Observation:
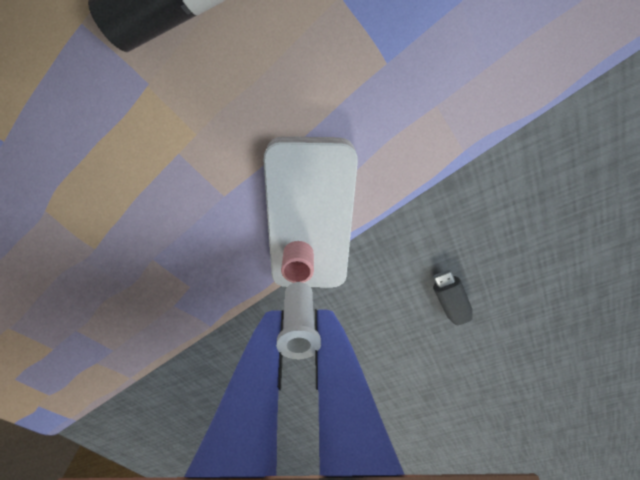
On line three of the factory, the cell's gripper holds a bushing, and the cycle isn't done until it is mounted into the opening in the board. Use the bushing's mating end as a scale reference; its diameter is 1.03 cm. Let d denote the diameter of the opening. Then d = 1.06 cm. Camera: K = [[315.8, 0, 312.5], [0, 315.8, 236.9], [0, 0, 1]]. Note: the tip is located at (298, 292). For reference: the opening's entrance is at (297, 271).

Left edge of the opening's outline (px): (284, 271)
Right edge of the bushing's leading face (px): (312, 292)
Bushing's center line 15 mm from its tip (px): (298, 322)
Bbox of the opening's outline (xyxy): [284, 261, 310, 281]
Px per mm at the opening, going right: 2.5
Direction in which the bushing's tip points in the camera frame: [-0.04, -0.55, 0.83]

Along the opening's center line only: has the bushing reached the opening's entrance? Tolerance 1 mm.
No
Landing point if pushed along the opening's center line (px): (299, 278)
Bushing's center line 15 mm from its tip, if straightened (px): (297, 322)

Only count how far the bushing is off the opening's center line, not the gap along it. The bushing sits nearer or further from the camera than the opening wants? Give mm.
Further, 3.5 mm.

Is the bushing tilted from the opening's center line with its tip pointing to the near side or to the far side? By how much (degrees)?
0 degrees
